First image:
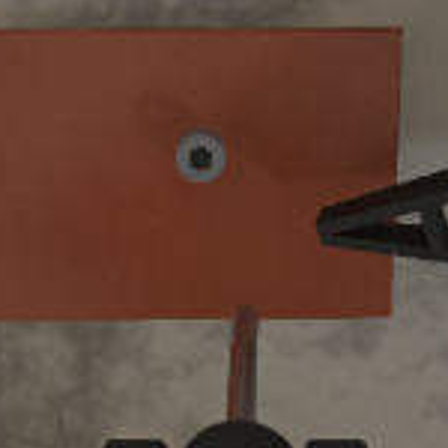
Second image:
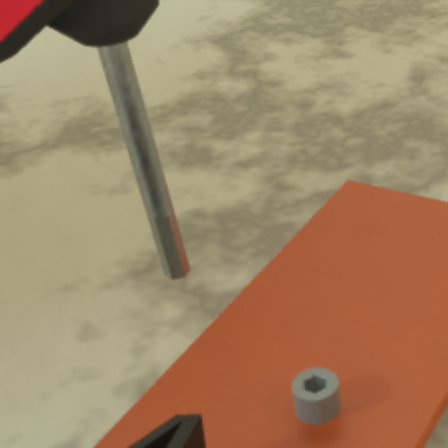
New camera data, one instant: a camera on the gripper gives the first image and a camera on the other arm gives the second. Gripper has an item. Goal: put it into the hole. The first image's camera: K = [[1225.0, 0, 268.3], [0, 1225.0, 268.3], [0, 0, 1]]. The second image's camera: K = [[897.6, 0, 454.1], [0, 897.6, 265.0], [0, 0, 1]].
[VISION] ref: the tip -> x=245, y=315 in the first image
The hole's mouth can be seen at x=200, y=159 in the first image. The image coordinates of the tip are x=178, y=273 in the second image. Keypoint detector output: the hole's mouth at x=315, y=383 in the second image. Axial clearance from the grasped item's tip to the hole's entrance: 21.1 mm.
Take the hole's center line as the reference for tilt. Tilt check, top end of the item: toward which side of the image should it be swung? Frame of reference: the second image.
Right
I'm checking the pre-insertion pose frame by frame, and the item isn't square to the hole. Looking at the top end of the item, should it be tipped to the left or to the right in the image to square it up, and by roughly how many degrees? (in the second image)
To the right, about 2°
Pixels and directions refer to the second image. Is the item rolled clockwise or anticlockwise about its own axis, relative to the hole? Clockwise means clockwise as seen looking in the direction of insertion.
clockwise
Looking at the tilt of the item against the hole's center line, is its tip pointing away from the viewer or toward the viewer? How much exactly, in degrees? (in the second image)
3° toward
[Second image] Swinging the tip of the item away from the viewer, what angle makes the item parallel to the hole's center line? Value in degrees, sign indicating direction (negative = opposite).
3
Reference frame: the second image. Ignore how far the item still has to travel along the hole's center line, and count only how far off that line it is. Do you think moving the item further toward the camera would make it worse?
No
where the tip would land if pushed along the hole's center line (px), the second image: x=204, y=383
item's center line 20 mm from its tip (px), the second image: x=140, y=143
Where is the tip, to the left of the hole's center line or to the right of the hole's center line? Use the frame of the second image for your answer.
left
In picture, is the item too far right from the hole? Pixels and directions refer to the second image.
No
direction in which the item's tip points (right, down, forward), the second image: [0.06, 0.82, 0.57]
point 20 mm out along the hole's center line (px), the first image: x=195, y=200
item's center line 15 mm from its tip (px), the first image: x=242, y=370
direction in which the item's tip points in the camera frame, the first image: [0.00, -0.41, 0.91]
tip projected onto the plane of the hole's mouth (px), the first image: x=245, y=260
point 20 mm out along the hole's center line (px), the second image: x=301, y=279
